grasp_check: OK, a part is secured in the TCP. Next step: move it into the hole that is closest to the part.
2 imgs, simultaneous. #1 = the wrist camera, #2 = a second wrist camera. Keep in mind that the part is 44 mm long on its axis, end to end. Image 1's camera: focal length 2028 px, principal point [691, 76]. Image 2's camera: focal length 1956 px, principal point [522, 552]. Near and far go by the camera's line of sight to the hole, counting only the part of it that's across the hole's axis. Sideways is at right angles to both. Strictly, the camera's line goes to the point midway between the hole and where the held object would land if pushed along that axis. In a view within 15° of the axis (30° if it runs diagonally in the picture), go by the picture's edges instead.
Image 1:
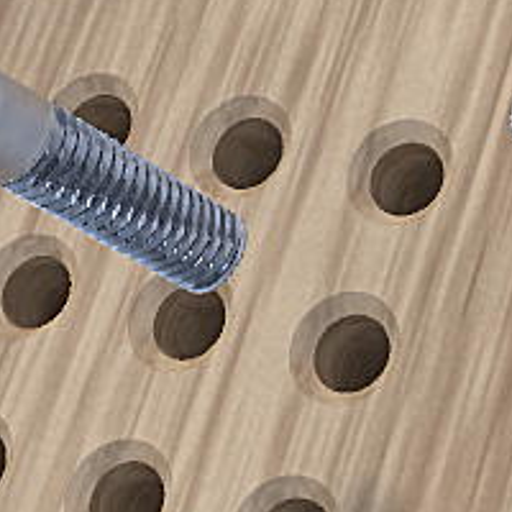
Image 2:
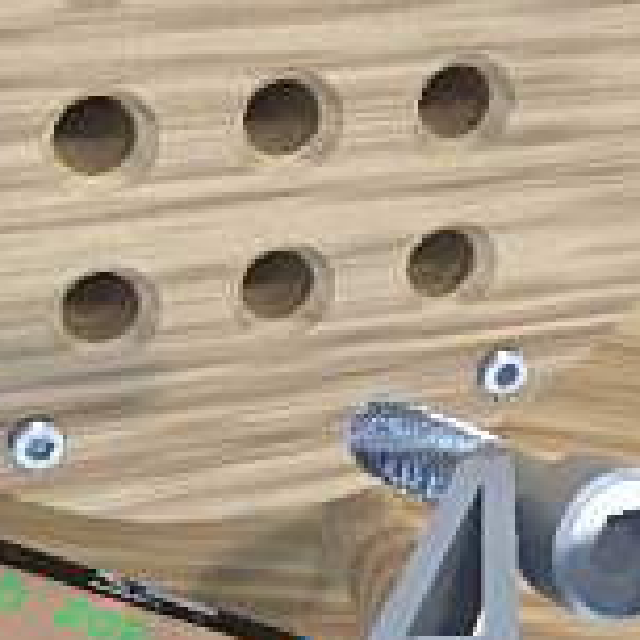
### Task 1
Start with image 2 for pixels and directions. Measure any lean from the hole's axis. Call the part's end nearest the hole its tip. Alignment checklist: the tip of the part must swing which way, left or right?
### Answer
right

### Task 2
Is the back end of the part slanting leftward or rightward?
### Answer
It slants rightward.

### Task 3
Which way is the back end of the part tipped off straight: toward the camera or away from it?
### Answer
The back end is tipped toward the camera.

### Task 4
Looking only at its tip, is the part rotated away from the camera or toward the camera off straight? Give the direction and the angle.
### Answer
Away from the camera, 15.9°
